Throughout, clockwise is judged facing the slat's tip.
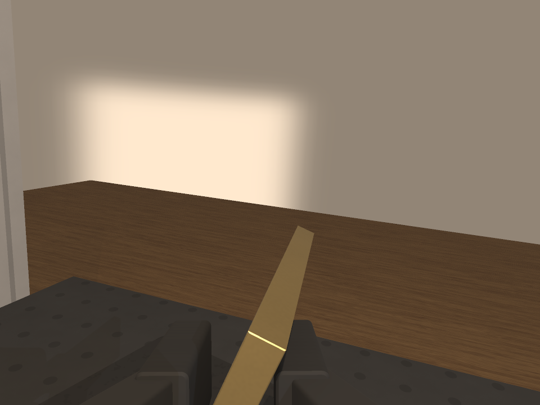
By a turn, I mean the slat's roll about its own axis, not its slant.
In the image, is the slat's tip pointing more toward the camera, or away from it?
away

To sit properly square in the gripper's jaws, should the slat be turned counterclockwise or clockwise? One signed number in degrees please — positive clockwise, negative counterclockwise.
24.4
